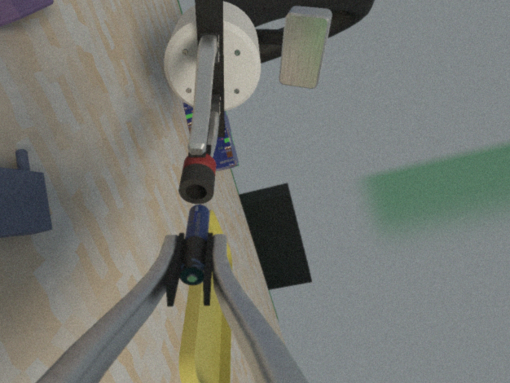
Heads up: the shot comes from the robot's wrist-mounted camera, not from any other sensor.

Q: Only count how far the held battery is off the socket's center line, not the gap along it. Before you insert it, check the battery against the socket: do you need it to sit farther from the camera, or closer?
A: Closer
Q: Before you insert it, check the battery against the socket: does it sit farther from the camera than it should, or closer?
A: Farther
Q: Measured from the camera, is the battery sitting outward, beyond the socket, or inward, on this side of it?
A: Outward
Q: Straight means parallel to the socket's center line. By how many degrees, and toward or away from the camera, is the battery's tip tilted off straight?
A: 14 degrees, away from the camera.
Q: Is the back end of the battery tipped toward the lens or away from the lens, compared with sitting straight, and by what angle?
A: Toward the lens, 14°
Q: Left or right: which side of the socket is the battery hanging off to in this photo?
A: right
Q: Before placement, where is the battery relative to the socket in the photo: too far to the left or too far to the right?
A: It's too far to the right.
